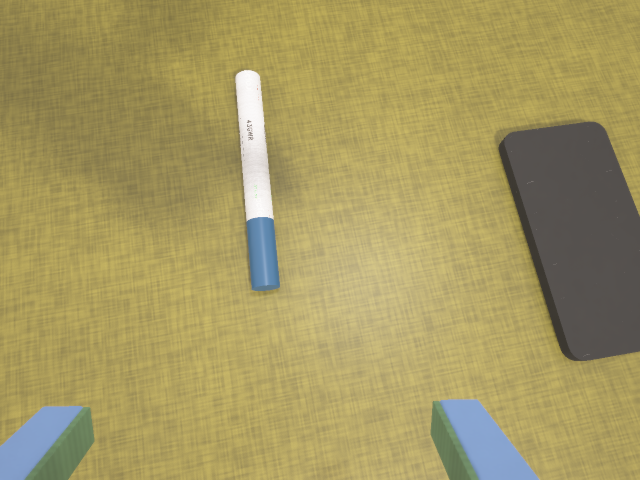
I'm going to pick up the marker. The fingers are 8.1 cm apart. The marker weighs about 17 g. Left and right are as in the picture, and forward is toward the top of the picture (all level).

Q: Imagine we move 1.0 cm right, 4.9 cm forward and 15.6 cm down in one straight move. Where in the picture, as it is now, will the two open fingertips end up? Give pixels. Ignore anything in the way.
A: (240, 307) and (371, 306)

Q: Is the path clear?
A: No

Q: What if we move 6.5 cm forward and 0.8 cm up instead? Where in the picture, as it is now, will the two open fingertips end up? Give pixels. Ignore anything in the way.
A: (116, 160) and (421, 160)

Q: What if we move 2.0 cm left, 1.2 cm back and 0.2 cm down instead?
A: (1, 479) and (348, 471)

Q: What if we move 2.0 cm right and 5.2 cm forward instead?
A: (196, 216) and (488, 215)

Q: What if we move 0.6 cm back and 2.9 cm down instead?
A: (135, 433) and (406, 428)
